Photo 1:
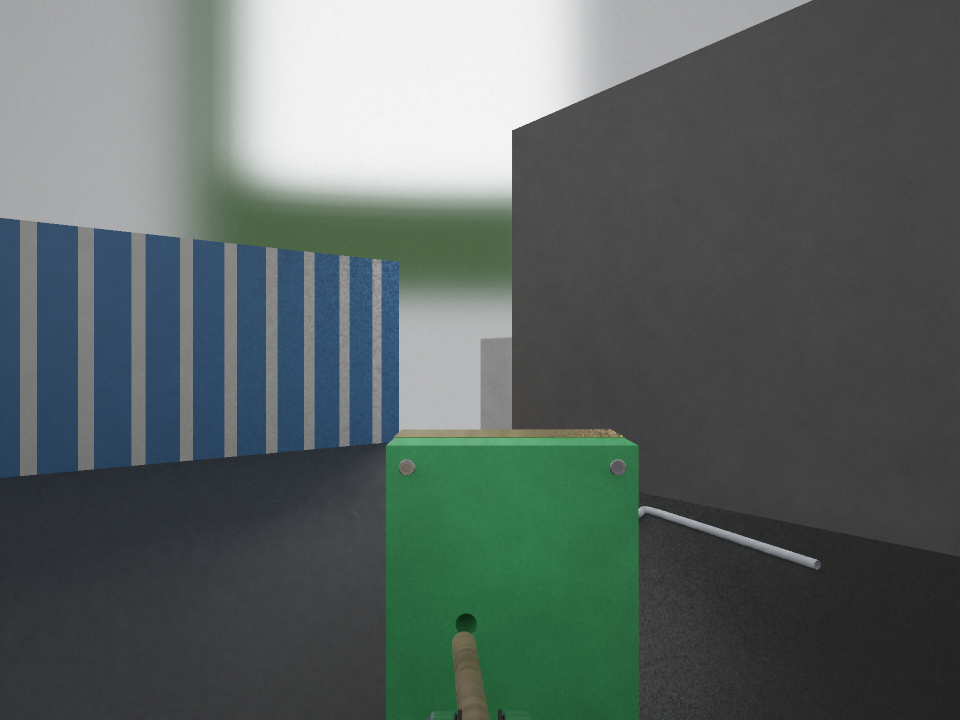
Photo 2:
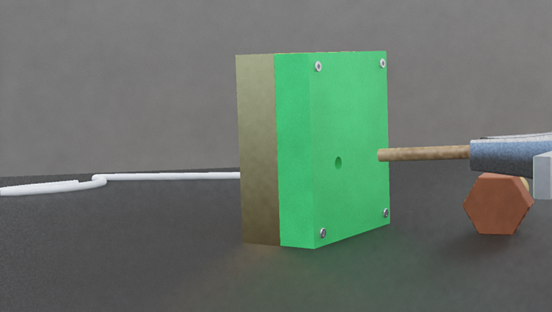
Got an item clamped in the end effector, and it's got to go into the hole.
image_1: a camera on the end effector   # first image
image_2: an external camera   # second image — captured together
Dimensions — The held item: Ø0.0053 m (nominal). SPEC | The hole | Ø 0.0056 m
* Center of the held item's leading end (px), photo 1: [463, 643]
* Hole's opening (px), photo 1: [466, 624]
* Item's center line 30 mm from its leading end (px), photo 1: [472, 708]
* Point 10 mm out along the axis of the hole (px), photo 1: [465, 641]
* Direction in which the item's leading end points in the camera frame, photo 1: [-0.08, 0.06, 1.00]
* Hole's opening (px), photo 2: [338, 163]
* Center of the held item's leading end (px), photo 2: [379, 155]
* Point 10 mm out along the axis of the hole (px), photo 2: [359, 164]
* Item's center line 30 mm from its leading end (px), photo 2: [450, 152]
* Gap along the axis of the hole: 19.7 mm
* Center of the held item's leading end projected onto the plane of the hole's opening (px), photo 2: [337, 154]
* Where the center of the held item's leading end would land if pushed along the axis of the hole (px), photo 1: [465, 609]
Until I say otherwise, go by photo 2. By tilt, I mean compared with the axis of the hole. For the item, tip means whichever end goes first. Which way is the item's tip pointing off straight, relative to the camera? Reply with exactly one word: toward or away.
toward
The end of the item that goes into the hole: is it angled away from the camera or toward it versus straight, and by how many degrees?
Toward the camera, 4°
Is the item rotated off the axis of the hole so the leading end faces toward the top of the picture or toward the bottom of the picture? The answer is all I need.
Down
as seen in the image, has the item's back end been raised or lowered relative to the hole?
it's been raised.
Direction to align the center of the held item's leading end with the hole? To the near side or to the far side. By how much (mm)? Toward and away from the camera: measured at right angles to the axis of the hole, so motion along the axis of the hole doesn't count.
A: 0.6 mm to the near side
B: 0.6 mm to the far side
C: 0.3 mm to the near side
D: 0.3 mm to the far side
B
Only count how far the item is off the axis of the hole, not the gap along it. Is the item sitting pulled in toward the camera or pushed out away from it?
Pulled in toward the camera, 0.6 mm.
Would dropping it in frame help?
Yes
